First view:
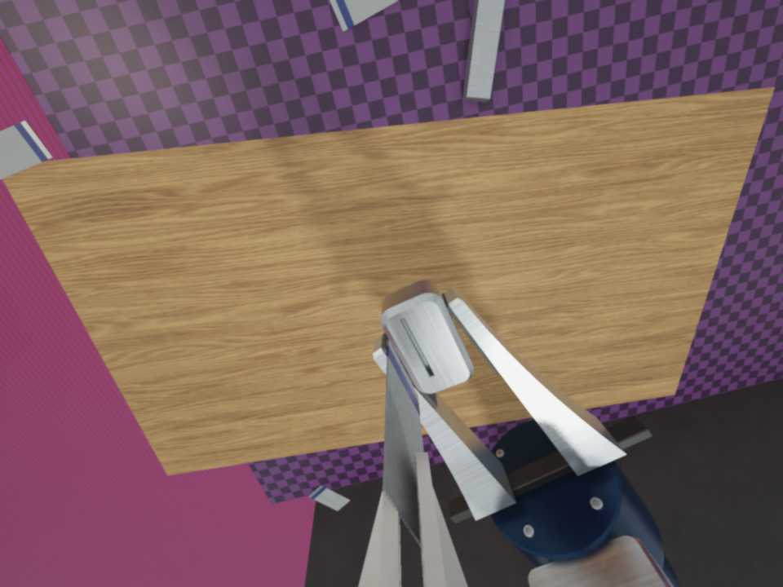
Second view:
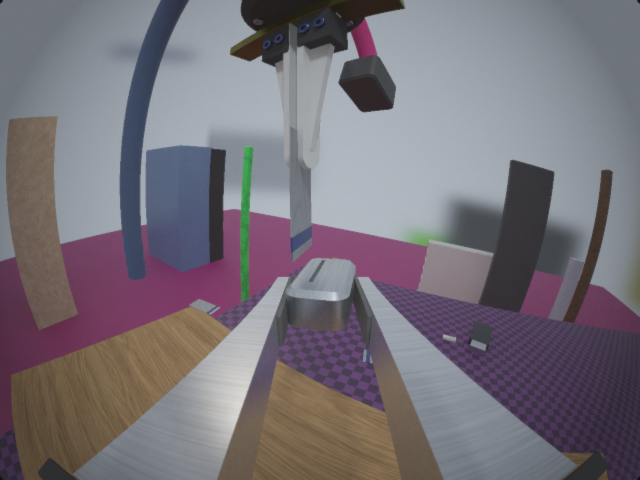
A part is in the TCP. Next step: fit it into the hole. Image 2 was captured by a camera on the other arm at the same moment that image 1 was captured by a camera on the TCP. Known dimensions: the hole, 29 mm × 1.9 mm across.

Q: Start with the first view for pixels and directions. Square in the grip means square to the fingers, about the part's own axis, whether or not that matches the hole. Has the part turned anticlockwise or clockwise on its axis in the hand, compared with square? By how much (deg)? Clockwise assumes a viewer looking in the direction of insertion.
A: anticlockwise, 21°
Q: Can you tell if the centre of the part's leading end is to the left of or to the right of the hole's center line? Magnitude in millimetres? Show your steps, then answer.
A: Tip at (403, 369), hole at (417, 349)
Gap along the axis ≈ 7.9 mm
Pushed straight in, it lands at (402, 356)
Its miss has a component of 15.6 px to the left
Scale that way ≈ 2.55 px/mm
Offset = 15.6 / 2.55 = 6.1 mm
=> left, 6.1 mm
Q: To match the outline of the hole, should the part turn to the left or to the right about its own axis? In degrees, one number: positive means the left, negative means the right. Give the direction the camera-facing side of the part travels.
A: +2
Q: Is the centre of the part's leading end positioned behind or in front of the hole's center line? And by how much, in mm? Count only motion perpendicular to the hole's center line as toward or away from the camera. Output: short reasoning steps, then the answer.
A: The first view: tip at (403, 369), hole at (417, 349)
The second view: tip at (302, 252), hole at (317, 269)
Let g be the gap along the axis, d the offset away from the first view's camera, and s the offset to the right in the first view
s ≈ -6.1 mm
In the first view it looks 6.6 mm out along the axis: 0.56 g + 0.83 d + 0.04 s = 6.6
In the second view it looks 7.8 mm out along the axis: 0.94 g - 0.29 d - 0.18 s = 7.8
Solving: g = 8.0 mm, d = 2.8 mm
=> behind, 2.8 mm
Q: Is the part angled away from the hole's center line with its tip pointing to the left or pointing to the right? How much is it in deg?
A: 0°
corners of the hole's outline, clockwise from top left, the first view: (399, 320), (404, 318), (434, 375), (429, 377)
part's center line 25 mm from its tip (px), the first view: (405, 422)
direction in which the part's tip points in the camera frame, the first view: [0.00, -0.40, 0.92]
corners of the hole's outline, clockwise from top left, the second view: (321, 259), (325, 260), (312, 281), (307, 281)
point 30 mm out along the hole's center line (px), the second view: (317, 203)
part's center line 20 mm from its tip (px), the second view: (301, 208)
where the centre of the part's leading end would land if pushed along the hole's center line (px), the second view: (303, 268)
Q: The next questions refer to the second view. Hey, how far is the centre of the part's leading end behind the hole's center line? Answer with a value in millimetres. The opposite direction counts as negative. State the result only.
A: +1.1
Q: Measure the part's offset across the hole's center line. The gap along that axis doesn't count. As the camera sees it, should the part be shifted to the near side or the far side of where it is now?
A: the near side
